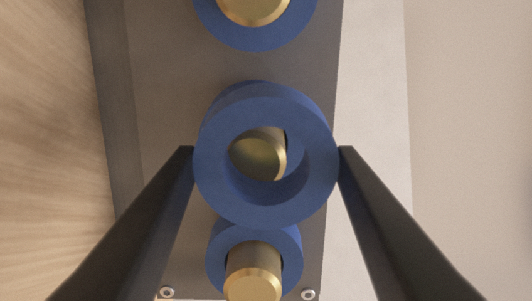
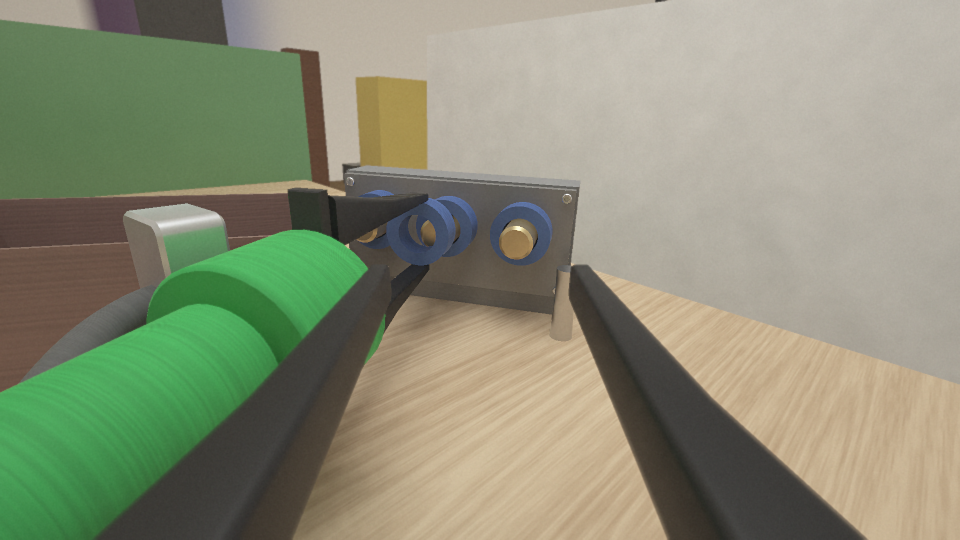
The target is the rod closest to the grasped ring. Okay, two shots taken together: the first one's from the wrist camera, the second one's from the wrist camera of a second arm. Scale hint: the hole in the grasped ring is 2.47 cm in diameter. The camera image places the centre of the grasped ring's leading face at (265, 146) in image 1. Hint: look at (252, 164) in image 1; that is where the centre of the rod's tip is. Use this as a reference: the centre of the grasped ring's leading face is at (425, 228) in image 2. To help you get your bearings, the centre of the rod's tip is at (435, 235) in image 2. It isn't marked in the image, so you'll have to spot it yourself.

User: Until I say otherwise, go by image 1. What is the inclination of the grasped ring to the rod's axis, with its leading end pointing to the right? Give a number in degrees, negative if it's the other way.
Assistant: -0.6

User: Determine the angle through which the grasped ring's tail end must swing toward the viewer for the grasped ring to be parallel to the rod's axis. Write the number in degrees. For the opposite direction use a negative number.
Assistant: 0.6

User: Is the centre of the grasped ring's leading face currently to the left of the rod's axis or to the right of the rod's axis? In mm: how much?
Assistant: right, 4 mm

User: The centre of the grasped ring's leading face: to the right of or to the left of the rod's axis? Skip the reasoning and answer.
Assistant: right

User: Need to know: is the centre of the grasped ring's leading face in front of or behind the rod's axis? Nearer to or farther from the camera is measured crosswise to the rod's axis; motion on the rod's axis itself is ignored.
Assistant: in front
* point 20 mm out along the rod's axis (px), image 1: (249, 193)
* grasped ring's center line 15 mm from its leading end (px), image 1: (265, 166)
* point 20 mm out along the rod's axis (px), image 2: (424, 243)
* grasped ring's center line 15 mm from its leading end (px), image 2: (417, 233)
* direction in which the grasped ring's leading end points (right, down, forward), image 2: [0.23, -0.32, 0.92]
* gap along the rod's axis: 0 mm
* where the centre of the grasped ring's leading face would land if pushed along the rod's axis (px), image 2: (425, 228)
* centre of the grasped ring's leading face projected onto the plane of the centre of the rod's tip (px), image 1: (266, 146)

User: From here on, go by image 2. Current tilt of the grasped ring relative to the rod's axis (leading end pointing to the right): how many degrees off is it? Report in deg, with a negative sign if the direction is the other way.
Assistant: -0.6

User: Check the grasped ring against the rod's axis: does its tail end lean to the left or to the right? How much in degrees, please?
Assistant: right, 0.6 degrees
